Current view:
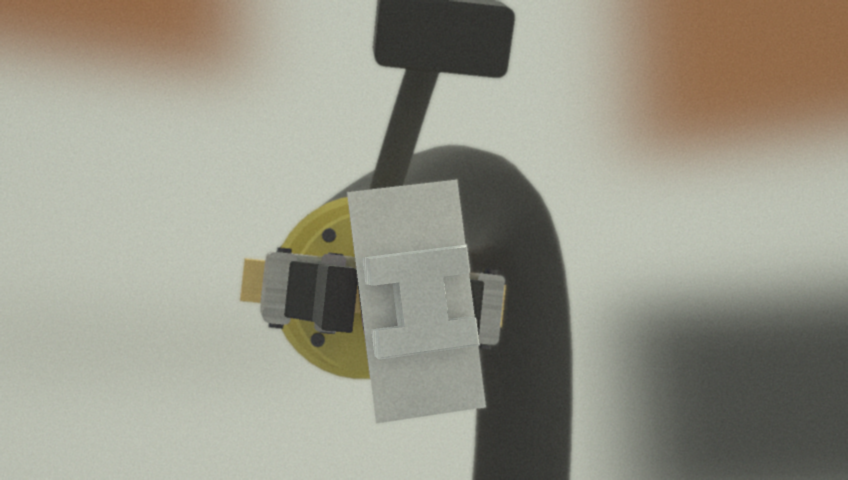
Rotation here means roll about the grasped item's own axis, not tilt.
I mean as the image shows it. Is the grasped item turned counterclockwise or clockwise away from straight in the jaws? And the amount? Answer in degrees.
counterclockwise, 13°
